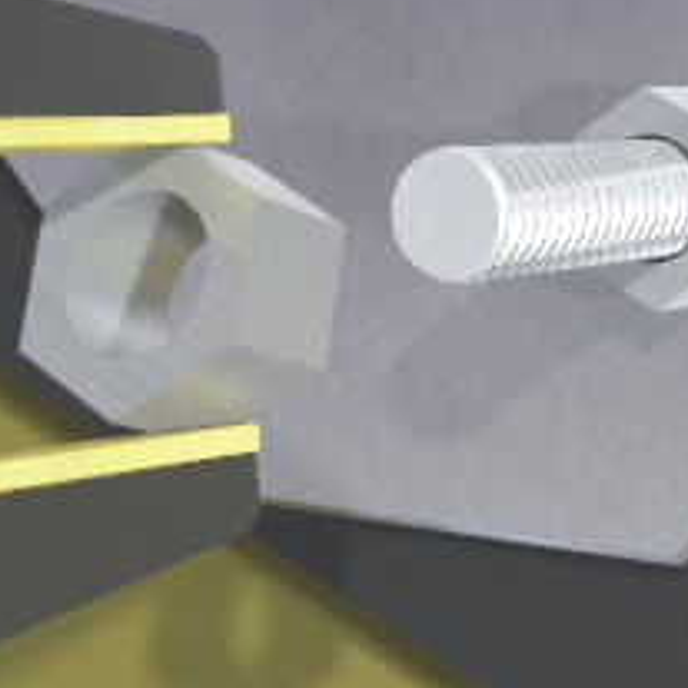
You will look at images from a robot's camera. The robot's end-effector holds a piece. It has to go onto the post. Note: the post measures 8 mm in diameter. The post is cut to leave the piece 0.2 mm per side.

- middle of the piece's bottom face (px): [235, 304]
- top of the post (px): [445, 215]
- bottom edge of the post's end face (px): [452, 281]
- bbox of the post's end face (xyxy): [389, 148, 503, 281]
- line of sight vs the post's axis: 37°
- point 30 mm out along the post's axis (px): [28, 248]
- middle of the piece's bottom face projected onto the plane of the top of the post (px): [433, 280]
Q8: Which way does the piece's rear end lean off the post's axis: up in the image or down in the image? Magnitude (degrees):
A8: 18° up
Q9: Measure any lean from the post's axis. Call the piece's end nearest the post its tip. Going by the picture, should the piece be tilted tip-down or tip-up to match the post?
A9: tip-up
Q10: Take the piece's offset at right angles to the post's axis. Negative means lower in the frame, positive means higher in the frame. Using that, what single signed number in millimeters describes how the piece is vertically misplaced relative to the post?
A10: -3.7 mm
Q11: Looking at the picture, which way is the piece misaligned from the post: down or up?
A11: Down
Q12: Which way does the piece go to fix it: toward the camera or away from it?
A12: Toward the camera, 1.3 mm.
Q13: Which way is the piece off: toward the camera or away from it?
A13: Away from the camera, 1.3 mm.
